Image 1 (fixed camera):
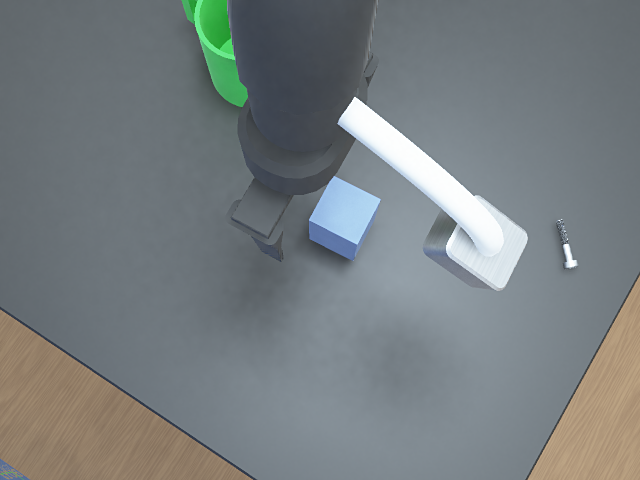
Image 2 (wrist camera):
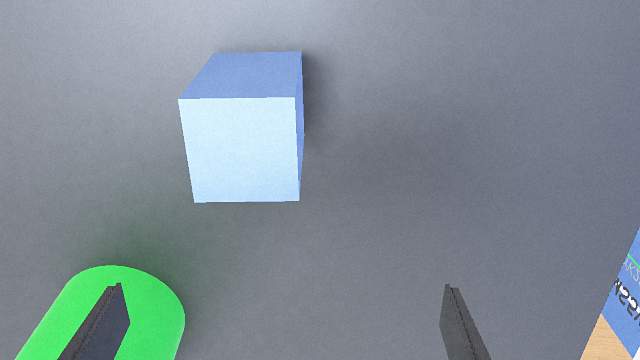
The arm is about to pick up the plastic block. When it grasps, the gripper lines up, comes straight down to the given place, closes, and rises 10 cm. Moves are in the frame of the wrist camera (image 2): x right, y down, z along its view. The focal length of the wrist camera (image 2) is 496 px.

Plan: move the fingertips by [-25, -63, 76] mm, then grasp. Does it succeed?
Yes.
